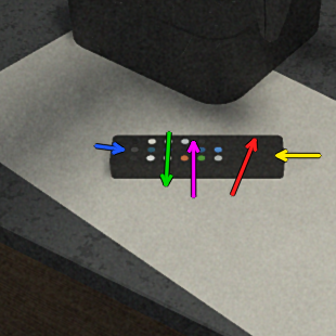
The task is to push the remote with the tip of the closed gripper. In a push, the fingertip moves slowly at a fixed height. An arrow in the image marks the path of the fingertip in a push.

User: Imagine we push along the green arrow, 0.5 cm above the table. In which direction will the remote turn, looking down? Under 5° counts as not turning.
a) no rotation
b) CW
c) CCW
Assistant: c
